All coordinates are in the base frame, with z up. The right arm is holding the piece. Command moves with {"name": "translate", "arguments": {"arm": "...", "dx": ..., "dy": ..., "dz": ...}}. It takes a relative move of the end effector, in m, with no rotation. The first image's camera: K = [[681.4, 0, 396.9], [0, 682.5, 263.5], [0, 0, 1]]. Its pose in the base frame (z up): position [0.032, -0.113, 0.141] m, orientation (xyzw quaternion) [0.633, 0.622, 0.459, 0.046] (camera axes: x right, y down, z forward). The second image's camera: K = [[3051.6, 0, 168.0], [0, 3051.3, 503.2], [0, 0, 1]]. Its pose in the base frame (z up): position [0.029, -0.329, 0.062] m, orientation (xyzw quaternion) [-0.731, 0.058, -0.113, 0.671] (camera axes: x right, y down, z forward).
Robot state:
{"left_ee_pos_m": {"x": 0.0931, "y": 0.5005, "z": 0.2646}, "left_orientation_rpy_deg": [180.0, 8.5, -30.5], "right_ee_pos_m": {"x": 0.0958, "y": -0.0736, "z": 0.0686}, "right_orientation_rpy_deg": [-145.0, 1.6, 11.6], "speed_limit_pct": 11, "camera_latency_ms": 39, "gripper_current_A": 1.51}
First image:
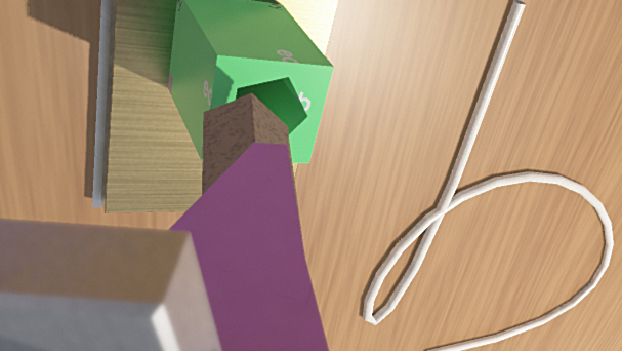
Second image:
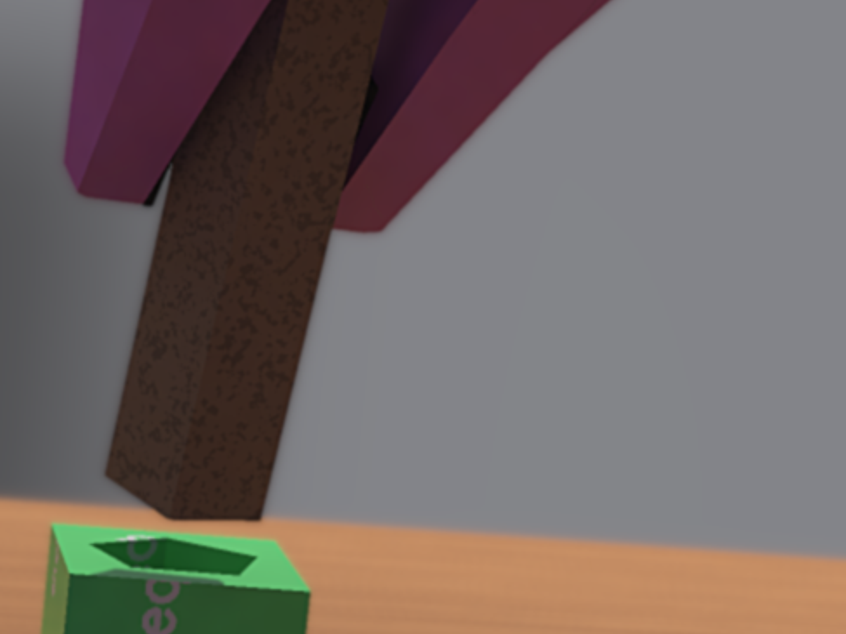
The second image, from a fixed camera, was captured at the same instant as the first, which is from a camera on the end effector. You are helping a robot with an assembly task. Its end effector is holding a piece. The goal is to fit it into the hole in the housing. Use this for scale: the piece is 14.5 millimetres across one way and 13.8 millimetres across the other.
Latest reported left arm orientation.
[180.0, 8.5, -30.5]
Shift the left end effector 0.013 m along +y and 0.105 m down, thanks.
{"name": "translate", "arguments": {"arm": "left", "dx": 0.0000, "dy": 0.0130, "dz": -0.1050}}
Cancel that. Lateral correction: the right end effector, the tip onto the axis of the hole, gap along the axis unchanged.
{"name": "translate", "arguments": {"arm": "right", "dx": 0.0014, "dy": 0.0068, "dz": 0.0008}}
